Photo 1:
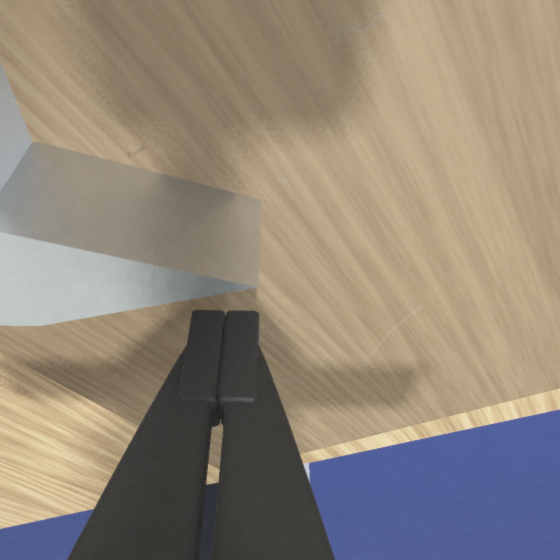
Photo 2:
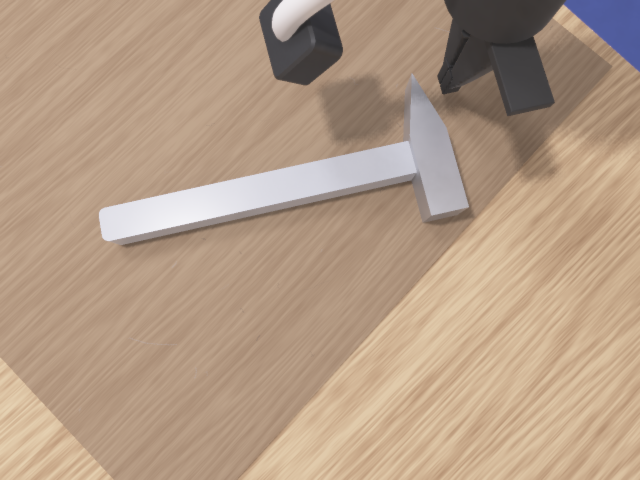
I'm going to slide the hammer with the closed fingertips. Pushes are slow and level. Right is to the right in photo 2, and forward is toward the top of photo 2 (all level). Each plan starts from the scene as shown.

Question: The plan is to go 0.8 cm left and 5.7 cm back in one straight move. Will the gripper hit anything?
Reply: Yes.

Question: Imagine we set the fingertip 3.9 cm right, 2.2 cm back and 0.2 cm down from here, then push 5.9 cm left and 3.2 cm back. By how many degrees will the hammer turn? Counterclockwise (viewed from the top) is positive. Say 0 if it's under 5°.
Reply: 0

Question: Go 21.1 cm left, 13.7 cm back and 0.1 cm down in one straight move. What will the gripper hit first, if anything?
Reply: The hammer

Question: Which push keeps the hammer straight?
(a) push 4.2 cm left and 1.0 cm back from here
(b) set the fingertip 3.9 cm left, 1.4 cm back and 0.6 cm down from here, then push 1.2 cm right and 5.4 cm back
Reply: (b)

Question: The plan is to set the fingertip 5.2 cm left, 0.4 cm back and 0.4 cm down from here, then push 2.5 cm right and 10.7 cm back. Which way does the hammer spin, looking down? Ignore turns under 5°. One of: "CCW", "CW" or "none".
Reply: CCW

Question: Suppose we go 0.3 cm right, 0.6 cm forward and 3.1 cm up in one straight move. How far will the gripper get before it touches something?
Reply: All the way

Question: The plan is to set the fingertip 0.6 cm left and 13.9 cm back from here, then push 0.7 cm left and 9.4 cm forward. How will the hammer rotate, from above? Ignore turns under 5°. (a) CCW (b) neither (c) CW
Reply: a

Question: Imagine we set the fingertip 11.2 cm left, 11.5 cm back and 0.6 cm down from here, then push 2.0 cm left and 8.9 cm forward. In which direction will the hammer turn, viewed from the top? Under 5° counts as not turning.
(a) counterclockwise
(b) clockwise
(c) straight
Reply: b

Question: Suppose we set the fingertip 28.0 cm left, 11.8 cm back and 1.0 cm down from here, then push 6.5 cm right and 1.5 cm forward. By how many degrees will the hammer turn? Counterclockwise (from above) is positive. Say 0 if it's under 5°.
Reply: 0

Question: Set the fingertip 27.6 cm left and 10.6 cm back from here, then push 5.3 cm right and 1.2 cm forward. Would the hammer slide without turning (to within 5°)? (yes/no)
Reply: yes
